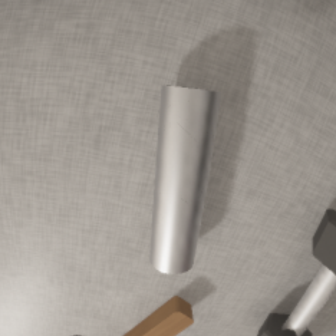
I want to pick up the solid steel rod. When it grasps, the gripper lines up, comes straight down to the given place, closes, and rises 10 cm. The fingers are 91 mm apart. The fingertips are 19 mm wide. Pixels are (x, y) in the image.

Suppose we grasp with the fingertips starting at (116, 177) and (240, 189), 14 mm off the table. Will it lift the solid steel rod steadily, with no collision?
Yes
